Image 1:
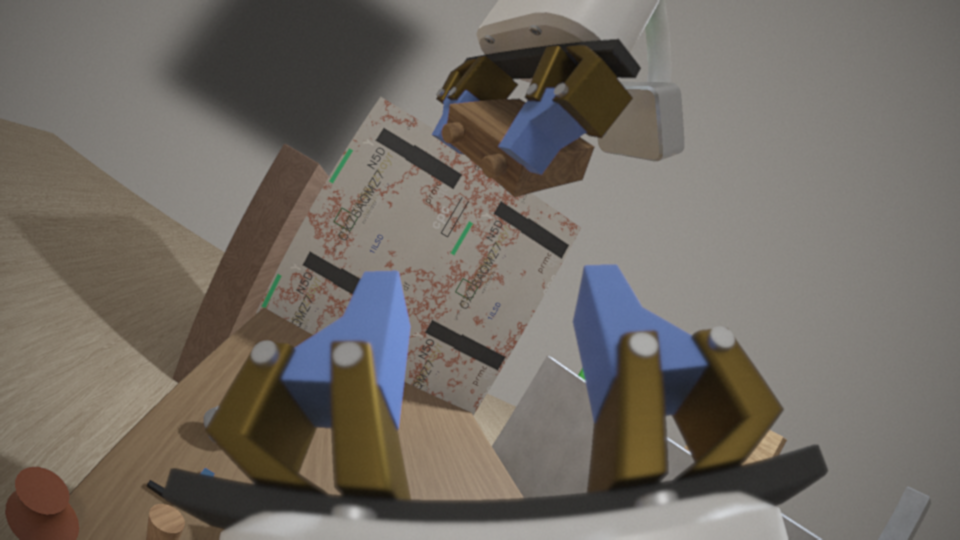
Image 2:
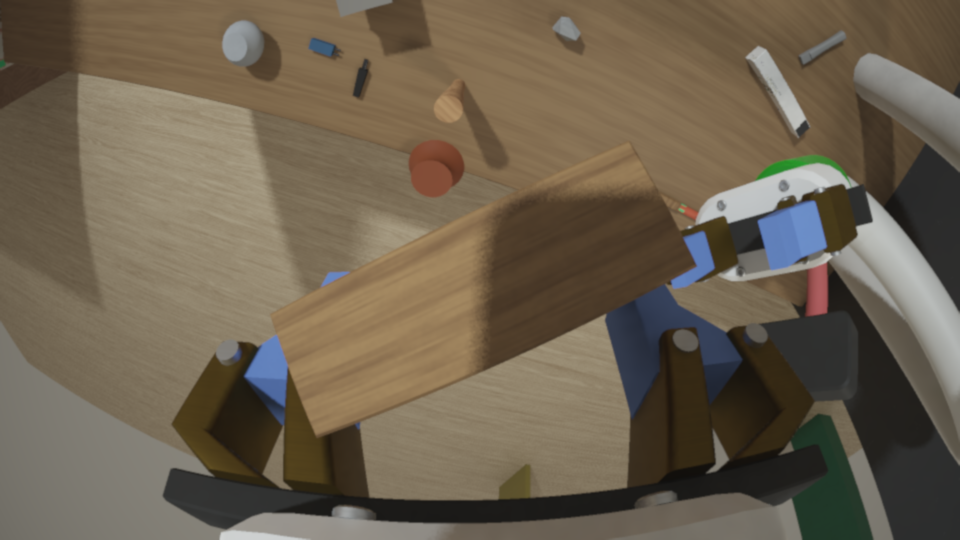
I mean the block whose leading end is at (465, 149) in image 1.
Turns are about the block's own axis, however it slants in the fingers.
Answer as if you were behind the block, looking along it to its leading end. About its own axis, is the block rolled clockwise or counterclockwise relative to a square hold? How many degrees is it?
Counterclockwise, 22.8°
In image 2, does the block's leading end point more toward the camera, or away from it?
Away
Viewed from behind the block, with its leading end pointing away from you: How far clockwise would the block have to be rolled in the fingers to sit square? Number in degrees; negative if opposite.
22.8
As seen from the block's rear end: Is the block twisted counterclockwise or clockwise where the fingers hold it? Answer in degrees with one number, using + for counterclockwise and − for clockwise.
22.8
